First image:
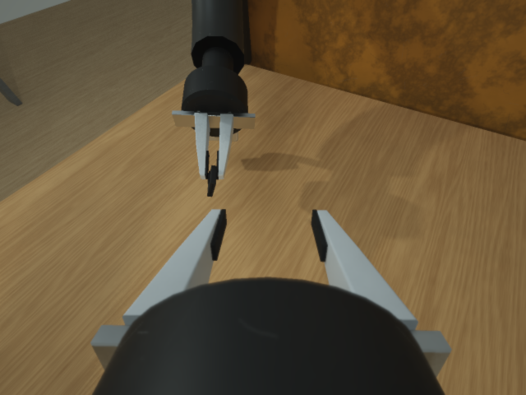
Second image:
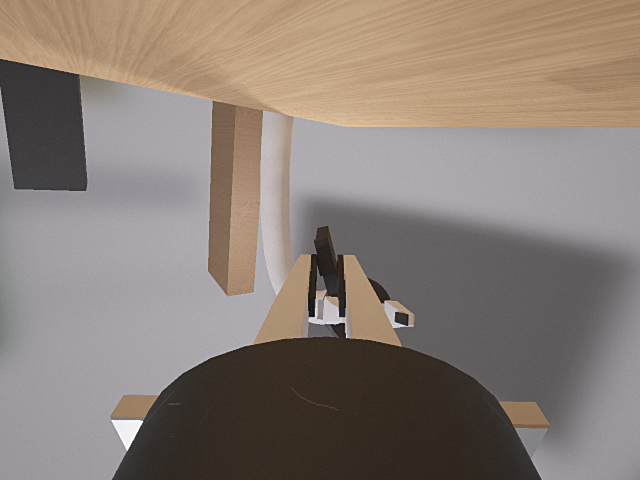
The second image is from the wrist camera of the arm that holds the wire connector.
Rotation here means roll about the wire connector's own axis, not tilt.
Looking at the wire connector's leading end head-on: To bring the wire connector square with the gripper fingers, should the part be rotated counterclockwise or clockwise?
counterclockwise

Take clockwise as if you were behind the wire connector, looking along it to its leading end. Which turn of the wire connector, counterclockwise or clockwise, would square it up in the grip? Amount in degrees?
clockwise, 13°

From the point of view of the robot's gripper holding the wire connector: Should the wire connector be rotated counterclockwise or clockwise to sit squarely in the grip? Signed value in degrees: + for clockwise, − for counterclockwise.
13

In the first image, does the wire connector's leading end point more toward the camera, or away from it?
toward
